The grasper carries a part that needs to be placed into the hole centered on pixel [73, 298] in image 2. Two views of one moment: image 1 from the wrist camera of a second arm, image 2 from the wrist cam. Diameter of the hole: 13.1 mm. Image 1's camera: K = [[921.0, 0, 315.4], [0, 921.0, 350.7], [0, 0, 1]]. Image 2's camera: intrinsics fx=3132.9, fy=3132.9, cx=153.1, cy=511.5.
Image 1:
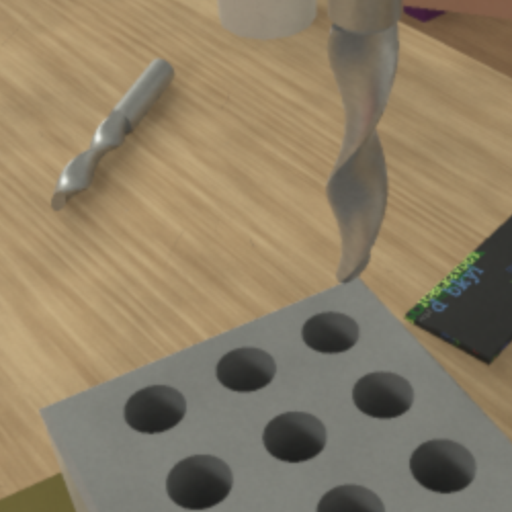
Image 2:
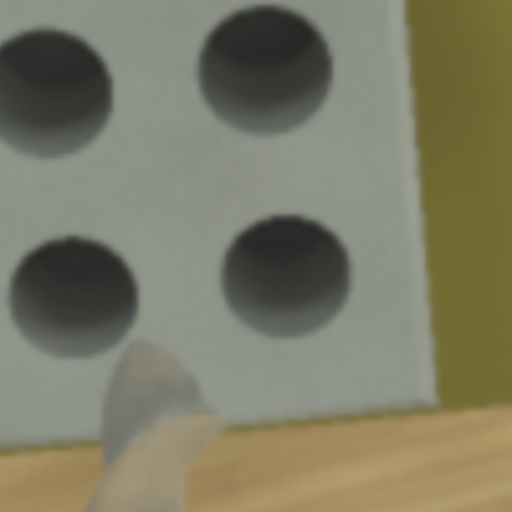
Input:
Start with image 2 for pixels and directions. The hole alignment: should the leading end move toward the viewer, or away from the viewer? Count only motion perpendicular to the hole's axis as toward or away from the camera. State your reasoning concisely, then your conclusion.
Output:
Image 2: leading end at (168, 387), hole at (73, 298)
Image 1: leading end at (353, 264), hole at (383, 394)
Let g be the gap along the axis, d the offset away from image 2's camera, and s the offset to the right in image 2
s ≈ 9.6 mm
In image 2 it looks 7.1 mm out along the axis: 0.36 g + 0.93 d - 0.04 s = 7.1
In image 1 it looks 24.5 mm out along the axis: 0.65 g + 0.33 d + 0.69 s = 24.5
Solving: g = 29.1 mm, d = -3.2 mm
Answer: away

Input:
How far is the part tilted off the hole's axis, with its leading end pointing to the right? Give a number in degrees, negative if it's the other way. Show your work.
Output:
Leading end at (168, 387)
20 mm back along its center line: (155, 477)
If it were straight, that would be at (165, 478)
The difference has a component of 9.6 px to the left
At about 11.74 px/mm, that's 9.6 / 11.74 = 0.8 mm
Its back end leans asin(0.8 / 20) = 2° that way, so its leading end points to the right
Answer: 2
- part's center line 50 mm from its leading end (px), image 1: (363, 25)
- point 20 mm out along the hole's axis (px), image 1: (387, 327)
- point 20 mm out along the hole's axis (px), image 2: (65, 374)
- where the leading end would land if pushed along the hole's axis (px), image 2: (172, 274)
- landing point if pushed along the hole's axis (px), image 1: (351, 366)

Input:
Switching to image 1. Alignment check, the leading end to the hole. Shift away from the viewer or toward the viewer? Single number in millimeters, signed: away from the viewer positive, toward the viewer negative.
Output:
-7.5
